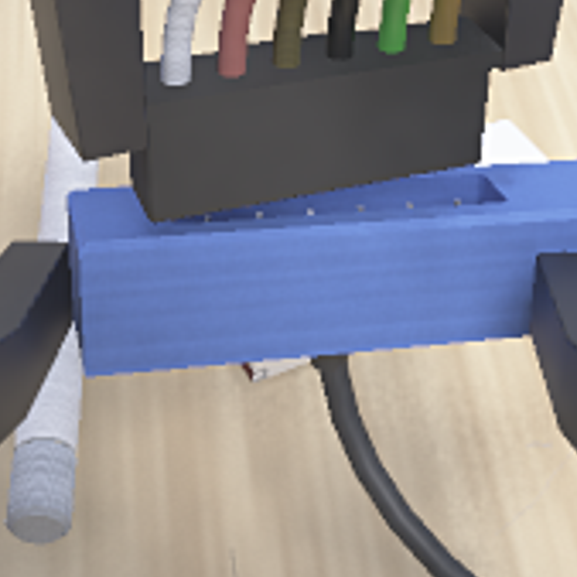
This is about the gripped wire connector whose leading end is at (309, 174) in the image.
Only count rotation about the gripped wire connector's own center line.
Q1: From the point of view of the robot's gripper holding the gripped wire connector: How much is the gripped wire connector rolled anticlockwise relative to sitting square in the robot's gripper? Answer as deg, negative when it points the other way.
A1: -5
